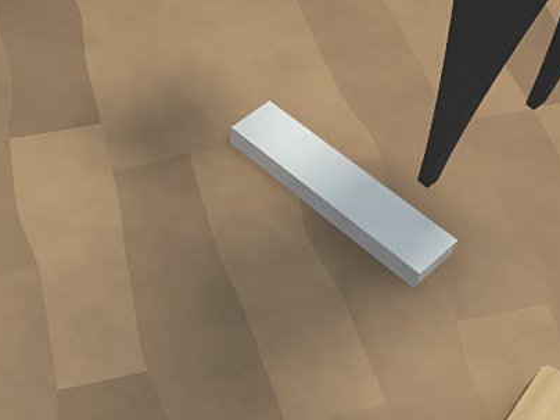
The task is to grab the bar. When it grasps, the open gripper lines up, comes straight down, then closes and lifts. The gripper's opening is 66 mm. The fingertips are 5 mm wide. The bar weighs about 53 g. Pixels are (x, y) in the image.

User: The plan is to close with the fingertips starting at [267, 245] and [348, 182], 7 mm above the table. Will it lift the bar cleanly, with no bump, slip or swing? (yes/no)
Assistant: no
